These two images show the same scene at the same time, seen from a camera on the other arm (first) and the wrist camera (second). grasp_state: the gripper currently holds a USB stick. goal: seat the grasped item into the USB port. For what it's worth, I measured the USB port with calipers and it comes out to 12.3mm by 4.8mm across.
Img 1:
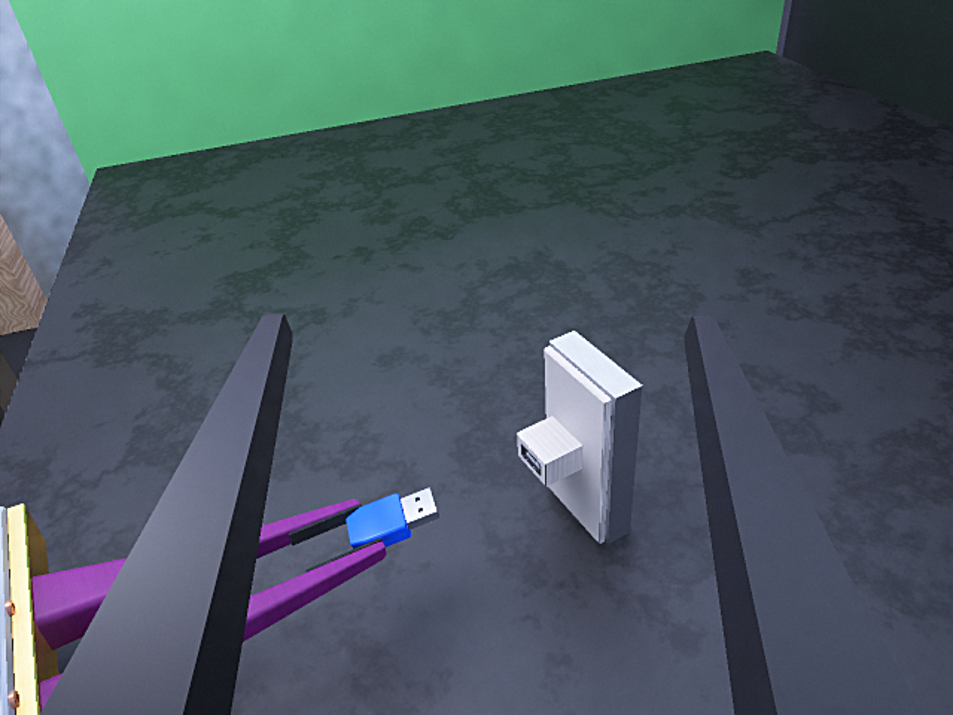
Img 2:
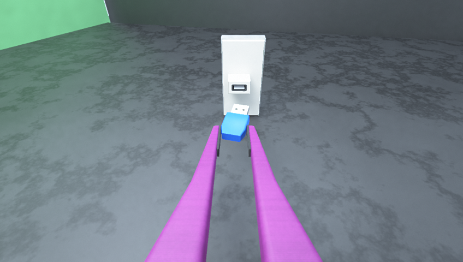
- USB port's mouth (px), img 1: (531, 459)
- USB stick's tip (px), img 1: (435, 502)
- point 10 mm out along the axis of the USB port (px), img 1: (509, 470)
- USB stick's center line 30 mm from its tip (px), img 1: (358, 532)
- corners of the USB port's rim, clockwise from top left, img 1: (522, 446), (539, 465), (539, 473), (522, 454)
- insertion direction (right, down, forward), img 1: [0.86, -0.36, 0.35]
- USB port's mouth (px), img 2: (239, 87)
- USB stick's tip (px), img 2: (241, 107)
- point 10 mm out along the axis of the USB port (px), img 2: (239, 92)
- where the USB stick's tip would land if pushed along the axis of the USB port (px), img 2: (240, 84)
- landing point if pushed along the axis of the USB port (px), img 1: (532, 455)

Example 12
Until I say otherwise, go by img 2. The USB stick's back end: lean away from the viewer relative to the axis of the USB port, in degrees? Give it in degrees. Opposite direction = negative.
8.7

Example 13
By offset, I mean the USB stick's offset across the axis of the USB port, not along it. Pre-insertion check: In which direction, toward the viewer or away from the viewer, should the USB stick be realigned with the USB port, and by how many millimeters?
Away from the viewer, 3.5 mm

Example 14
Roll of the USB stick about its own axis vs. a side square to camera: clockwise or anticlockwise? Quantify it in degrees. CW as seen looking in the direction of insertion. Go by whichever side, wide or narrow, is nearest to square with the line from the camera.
anticlockwise, 14.5 deg

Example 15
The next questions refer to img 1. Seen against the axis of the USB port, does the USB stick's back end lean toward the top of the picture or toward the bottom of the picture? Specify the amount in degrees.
up, 4.6 deg
